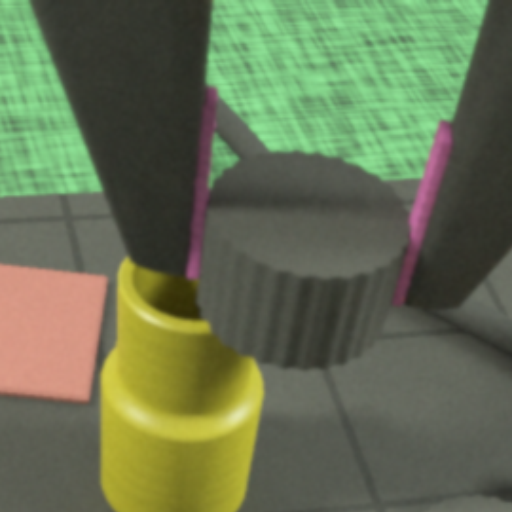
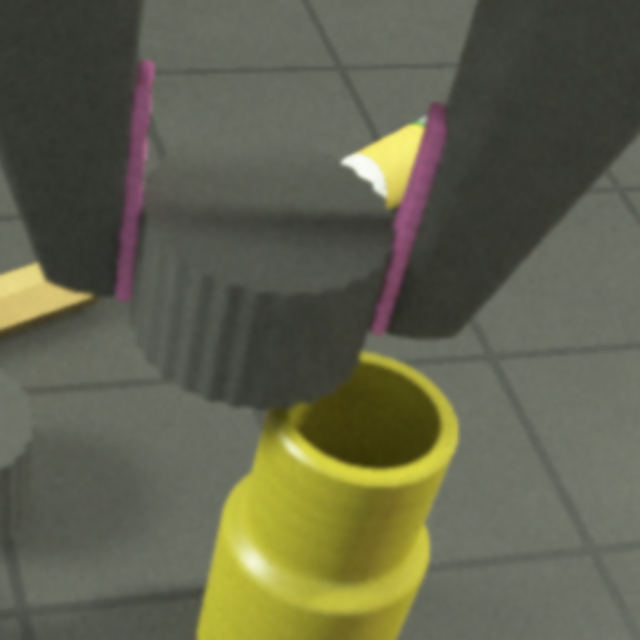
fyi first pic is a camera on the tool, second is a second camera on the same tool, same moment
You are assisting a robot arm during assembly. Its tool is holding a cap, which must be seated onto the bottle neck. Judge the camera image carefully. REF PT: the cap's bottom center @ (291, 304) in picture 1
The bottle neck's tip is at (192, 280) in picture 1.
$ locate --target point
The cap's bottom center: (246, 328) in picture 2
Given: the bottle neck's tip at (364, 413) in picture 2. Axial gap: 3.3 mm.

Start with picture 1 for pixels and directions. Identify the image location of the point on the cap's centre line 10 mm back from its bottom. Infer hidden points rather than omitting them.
(305, 234)

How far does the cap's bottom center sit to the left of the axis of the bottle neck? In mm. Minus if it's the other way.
-13.3

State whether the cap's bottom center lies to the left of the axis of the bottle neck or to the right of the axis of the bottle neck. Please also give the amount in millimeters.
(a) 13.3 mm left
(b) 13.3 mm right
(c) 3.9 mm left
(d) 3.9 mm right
b

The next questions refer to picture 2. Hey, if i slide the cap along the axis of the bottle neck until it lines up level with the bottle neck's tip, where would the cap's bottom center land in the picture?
(240, 354)

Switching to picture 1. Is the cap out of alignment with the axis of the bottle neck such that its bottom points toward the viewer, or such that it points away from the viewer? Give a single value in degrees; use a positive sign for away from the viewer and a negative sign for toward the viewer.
0

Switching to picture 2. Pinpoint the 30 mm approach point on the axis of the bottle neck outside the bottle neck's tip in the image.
(456, 127)

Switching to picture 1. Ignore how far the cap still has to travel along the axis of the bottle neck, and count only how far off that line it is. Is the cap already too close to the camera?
Yes

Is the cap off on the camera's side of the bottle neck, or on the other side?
the camera's side

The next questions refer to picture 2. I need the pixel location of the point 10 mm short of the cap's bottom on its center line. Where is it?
(263, 240)

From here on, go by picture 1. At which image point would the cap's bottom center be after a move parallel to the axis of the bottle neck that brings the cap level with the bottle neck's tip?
(287, 325)
